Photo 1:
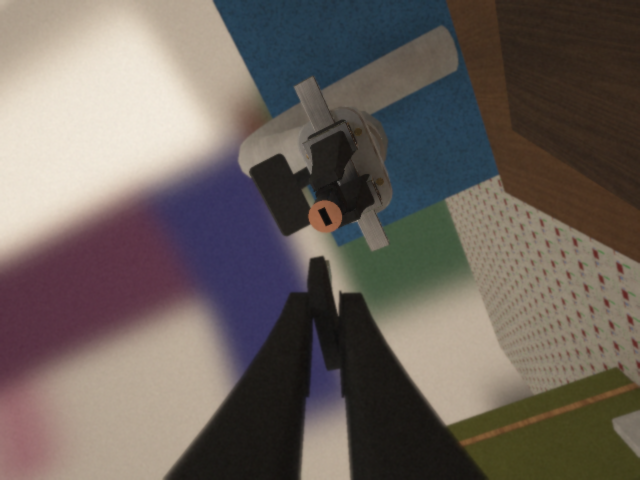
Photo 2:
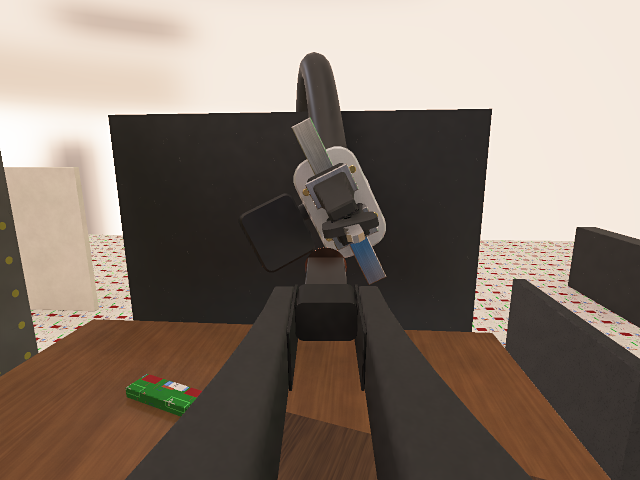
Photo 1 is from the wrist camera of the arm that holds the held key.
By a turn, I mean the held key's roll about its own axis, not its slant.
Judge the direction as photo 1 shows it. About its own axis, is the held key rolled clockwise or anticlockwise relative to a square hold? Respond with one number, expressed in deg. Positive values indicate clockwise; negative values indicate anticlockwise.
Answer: -13
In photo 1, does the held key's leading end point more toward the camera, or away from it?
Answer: Away
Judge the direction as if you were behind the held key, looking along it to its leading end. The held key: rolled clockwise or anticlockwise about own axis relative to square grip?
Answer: Anticlockwise
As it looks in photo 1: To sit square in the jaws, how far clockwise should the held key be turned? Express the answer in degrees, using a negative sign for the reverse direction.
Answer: 13
